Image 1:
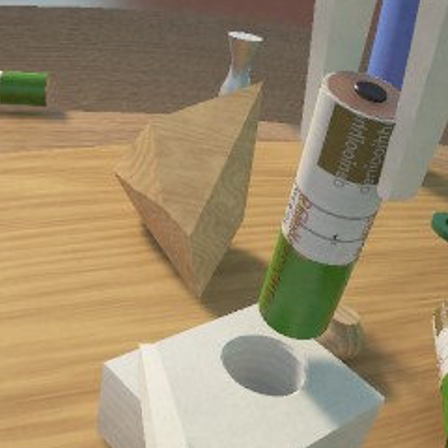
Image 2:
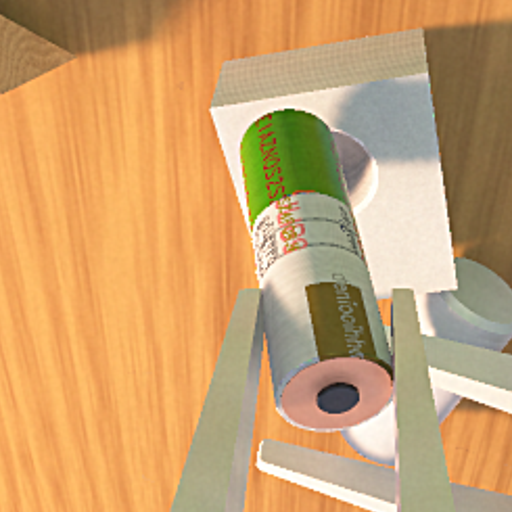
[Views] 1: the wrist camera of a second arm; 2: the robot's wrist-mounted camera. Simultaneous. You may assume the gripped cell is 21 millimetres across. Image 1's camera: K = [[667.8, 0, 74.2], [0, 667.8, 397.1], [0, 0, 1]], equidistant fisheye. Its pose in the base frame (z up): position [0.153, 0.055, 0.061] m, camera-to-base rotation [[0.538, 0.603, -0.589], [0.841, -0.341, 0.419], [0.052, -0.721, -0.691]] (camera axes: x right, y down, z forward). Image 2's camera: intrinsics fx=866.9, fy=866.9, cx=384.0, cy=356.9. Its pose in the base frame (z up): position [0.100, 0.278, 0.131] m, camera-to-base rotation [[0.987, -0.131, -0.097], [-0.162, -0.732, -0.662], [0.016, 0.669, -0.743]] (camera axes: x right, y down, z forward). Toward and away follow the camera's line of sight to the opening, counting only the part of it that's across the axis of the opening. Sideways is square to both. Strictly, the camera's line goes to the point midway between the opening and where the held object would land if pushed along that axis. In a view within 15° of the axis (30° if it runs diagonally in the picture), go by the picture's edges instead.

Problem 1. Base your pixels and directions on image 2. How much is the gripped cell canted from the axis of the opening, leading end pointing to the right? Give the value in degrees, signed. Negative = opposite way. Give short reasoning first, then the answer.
Leading end at x=287, y=149
50 mm back along its center line: x=320, y=311
If it were straight, that would be at x=268, y=288
The difference has a component of 53.6 px to the right
At about 5.59 px/mm, that's 53.6 / 5.59 = 9.6 mm
Its tail end leans asin(9.6 / 50) = 11° that way, so its leading end points to the left
So: -11

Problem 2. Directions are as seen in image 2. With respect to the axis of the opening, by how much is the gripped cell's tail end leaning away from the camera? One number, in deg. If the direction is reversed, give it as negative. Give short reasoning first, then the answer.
Leading end at x=287, y=149
50 mm back along its center line: x=320, y=311
If it were straight, that would be at x=268, y=288
The difference has a component of 21.1 px further from the camera
At about 4.36 px/mm, that's 21.1 / 4.36 = 4.8 mm
Its tail end leans asin(4.8 / 50) = 6° that way, so its leading end points nearer to the camera
So: +6

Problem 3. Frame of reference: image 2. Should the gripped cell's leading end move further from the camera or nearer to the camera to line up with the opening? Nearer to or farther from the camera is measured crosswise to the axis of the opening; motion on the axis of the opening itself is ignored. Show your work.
Image 2: leading end at x=287, y=149, opening at x=325, y=176
Image 1: leading end at x=294, y=311, opening at x=266, y=364
Let g be the gap along the axis, d the offset away from image 2's camera, and s the offset to the right in image 2
s ≈ -9.1 mm
In image 2 it looks -5.2 mm out along the axis: 0.51 g + 0.86 d + 0.04 s = -5.2
In image 1 it looks 16.4 mm out along the axis: 0.79 g - 0.38 d - 0.48 s = 16.4
Solving: g = 9.7 mm, d = -11.4 mm
So: Further

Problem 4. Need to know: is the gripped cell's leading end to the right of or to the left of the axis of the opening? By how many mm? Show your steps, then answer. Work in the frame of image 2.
Leading end at x=287, y=149, opening at x=325, y=176
Gap along the axis ≈ 9.8 mm
Pushed straight in, it lands at x=290, y=128
Its miss has a component of 39.2 px to the left
Scale that way ≈ 4.32 px/mm
Offset = 39.2 / 4.32 = 9.1 mm
So: 9.1 mm left
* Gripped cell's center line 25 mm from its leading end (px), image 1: x=318, y=246
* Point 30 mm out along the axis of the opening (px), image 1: x=293, y=271
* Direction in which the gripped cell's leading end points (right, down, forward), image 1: [-0.01, 0.56, 0.83]
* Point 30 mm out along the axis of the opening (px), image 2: x=320, y=249
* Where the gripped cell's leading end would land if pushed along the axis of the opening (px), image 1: x=285, y=338
